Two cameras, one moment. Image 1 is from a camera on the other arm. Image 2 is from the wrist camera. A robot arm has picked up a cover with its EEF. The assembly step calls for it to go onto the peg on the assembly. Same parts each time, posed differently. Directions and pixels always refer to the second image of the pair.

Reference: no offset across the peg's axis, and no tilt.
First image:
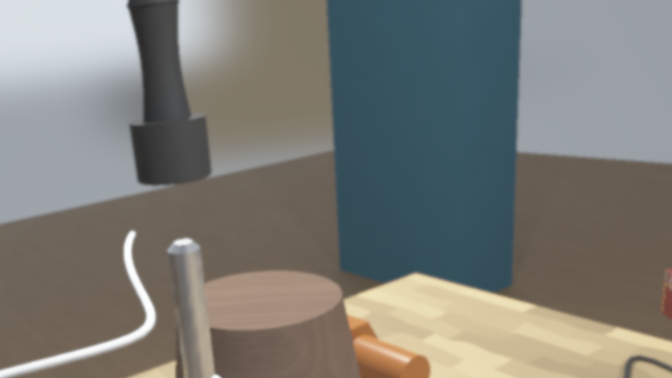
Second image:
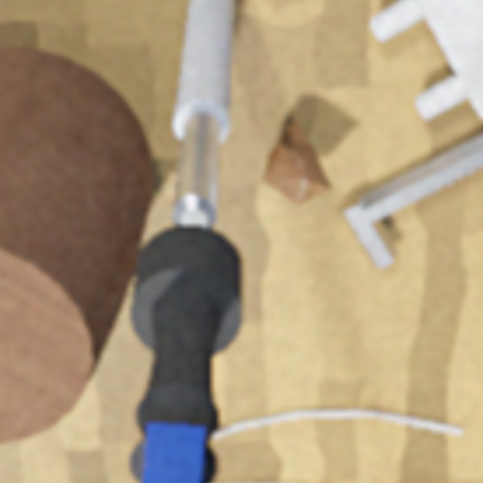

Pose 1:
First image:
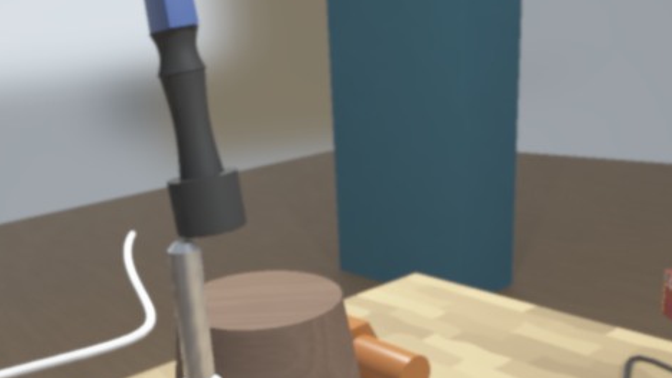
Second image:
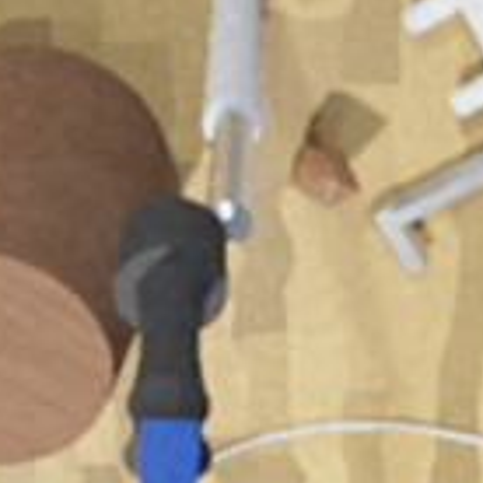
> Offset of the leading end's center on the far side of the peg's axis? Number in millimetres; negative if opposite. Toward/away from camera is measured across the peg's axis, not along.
2.3
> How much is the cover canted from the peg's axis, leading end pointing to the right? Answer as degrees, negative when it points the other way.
-3
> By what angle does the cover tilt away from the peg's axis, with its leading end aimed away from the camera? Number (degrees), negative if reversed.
-5
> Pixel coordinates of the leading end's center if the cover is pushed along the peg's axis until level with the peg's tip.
(172, 237)
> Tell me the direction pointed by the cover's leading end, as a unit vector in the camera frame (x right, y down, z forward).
[0.01, -0.68, 0.73]

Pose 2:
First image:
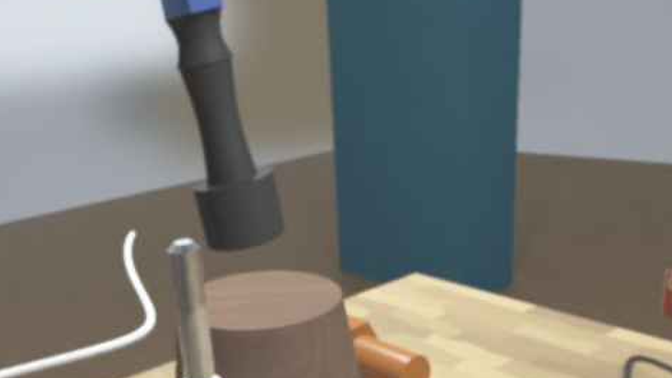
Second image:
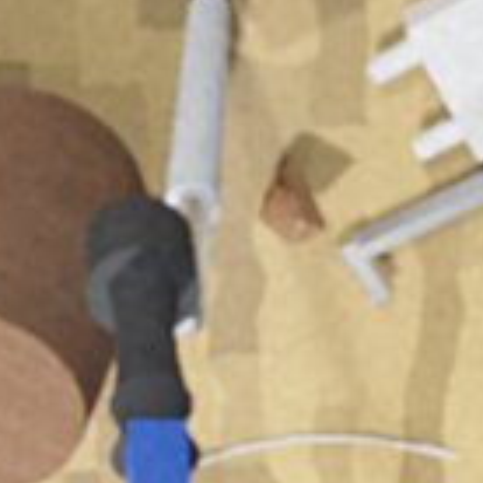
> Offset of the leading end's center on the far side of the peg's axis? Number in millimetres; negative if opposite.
-19.1
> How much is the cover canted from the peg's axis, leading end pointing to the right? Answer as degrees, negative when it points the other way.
-7
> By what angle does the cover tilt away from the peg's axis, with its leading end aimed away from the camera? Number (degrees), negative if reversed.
-2
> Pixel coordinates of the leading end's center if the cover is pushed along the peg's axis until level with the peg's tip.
(140, 229)
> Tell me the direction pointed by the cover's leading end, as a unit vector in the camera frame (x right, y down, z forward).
[-0.07, -0.68, 0.73]

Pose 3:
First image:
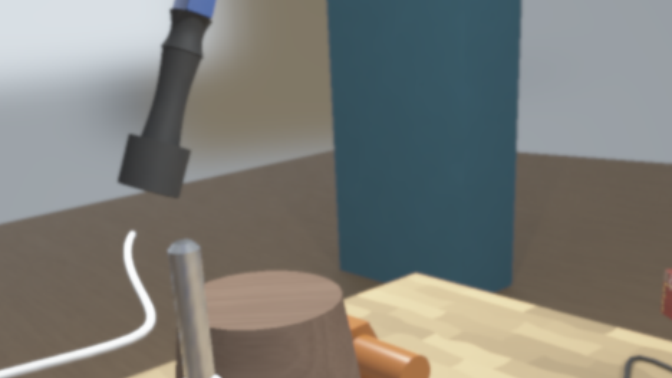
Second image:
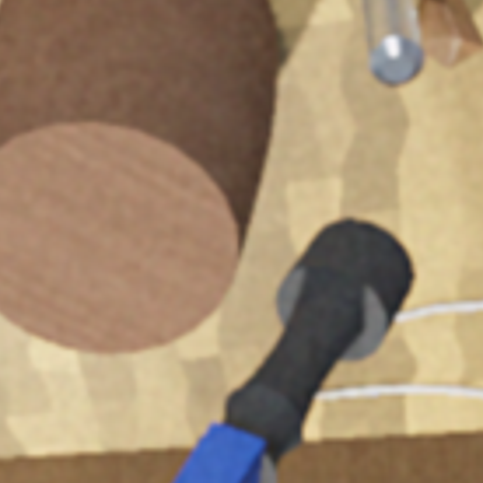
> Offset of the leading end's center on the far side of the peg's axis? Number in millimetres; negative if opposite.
29.1
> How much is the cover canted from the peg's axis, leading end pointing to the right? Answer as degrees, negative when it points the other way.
23
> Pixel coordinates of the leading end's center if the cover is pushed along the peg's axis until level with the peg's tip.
(358, 235)
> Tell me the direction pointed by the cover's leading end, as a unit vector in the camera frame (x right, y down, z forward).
[0.45, -0.61, 0.65]

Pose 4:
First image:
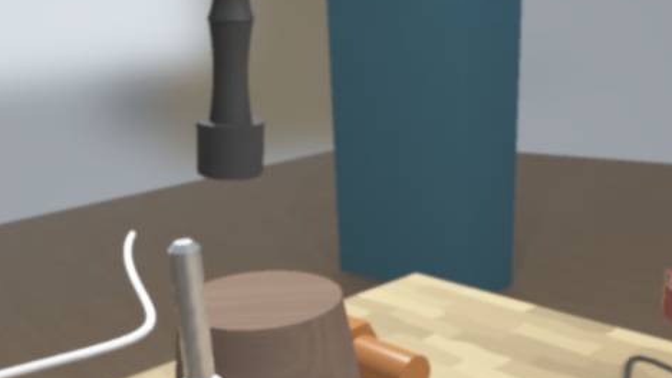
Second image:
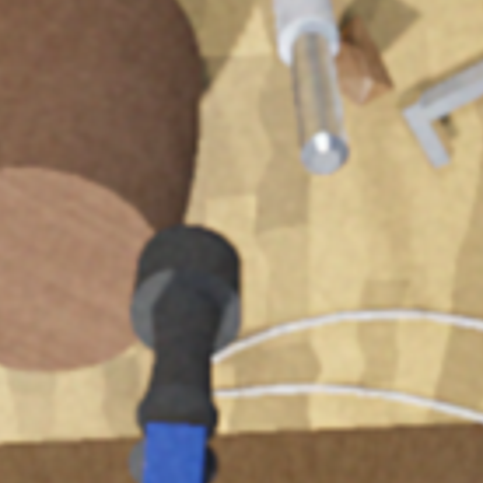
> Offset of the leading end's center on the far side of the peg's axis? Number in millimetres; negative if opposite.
10.9
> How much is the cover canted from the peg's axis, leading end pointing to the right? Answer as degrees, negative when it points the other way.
2
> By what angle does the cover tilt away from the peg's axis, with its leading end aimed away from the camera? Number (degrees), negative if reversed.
7
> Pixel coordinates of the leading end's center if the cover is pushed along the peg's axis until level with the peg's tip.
(190, 225)
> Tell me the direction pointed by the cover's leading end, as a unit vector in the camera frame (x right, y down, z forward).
[0.06, -0.61, 0.79]
